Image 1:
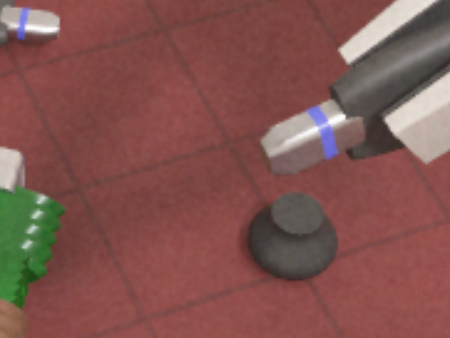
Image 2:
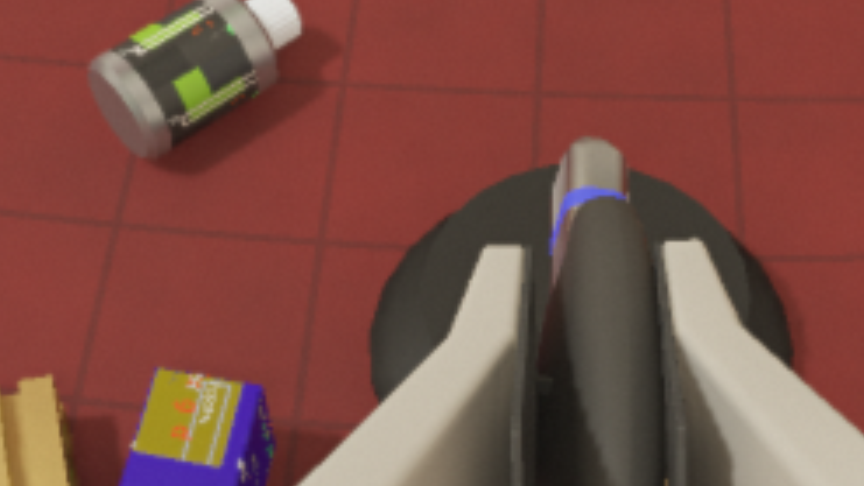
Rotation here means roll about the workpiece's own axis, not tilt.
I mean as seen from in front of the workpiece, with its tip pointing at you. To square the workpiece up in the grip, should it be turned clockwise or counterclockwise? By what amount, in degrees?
clockwise, 15°

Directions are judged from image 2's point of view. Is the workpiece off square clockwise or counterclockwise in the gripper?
clockwise

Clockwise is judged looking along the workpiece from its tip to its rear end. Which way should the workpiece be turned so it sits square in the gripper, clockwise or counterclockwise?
clockwise
